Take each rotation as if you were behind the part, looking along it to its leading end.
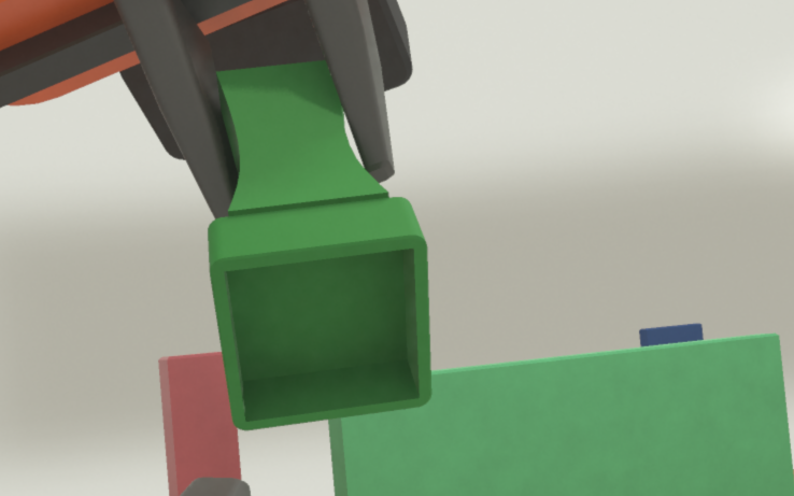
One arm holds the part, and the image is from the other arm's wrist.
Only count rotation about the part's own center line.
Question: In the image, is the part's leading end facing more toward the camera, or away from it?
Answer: Toward
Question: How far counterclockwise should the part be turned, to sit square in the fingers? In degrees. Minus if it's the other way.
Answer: -18
